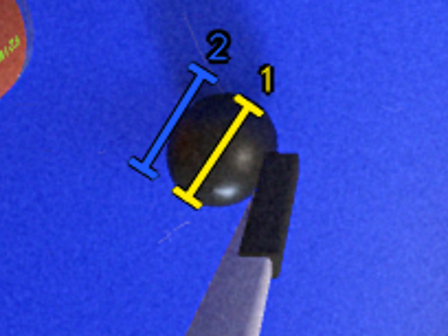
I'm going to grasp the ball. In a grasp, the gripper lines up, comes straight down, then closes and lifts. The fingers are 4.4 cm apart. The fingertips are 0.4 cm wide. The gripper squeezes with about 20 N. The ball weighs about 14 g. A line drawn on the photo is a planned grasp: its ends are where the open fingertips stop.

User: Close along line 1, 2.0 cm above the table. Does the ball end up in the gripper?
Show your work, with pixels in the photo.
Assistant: Open fingertips: (187, 197) and (248, 105)
Way in: clear.
The fingers overlap it by 1.6 cm from their tips.
Width at the pads: 3.4 cm
Once gripped, the pads press on it about 10° from head-on.
Weight: about 14 g
Center of mass: (223, 148), 0.2 cm horizontally from the middle of where it's gripped
The pads can hold that.
Answer: Yes.
